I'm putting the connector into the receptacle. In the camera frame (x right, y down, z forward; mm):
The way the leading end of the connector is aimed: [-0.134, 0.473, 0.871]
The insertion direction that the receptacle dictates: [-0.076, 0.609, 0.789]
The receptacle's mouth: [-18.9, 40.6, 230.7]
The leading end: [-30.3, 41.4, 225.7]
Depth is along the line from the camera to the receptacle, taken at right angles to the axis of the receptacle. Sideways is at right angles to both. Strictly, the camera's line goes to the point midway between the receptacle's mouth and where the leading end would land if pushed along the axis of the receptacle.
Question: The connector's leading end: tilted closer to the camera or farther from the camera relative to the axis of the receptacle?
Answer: Farther
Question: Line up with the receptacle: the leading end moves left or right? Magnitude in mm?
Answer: 12 mm right
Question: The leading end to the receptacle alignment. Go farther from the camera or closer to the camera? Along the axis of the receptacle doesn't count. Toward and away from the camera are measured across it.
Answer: Farther
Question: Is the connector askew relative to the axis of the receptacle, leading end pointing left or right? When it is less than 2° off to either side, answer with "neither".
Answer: Left
